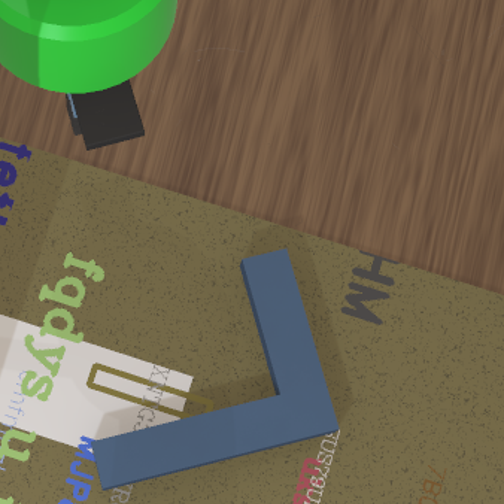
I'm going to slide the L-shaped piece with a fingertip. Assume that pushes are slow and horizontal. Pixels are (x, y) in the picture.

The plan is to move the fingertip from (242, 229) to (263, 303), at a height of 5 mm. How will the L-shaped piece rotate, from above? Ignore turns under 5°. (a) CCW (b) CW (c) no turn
b

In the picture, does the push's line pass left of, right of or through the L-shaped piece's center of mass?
Right of it

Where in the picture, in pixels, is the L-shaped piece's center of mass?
(239, 394)

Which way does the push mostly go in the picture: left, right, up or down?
down
